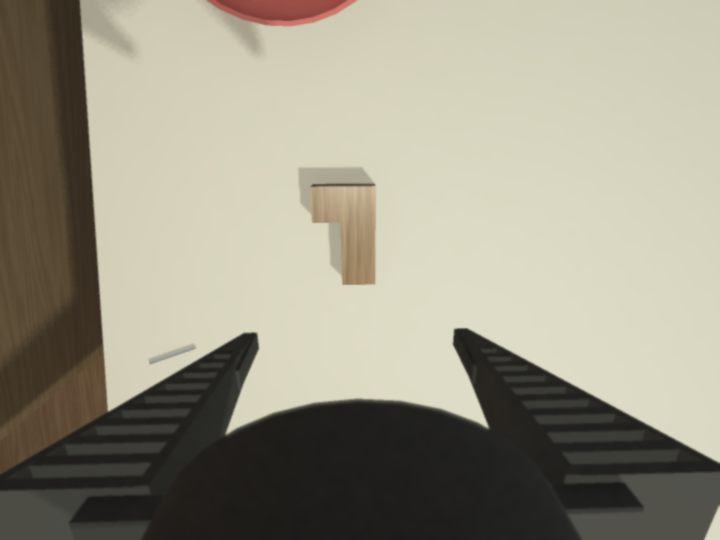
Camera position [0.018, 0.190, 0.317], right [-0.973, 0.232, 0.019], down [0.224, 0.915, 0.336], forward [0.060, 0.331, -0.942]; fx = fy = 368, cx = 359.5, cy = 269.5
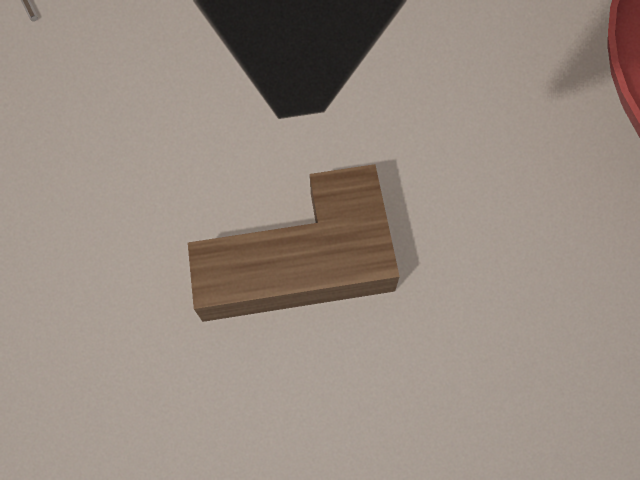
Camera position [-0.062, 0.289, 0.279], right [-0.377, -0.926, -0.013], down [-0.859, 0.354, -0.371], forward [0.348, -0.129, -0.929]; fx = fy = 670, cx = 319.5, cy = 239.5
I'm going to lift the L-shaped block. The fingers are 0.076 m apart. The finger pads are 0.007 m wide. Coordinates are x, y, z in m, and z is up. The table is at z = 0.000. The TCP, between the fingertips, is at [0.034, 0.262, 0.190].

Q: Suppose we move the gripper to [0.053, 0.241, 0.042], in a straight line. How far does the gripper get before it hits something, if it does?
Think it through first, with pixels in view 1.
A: Path of the gripper's tip: [356, 338] to [322, 219]
Height above the table: 0.190 m to 0.042 m
Nothing is in the way.
Answer: All the way

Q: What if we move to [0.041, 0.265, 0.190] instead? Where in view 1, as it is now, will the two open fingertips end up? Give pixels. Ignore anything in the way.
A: [242, 351] and [435, 347]

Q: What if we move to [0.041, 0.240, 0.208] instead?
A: [203, 313] and [435, 309]
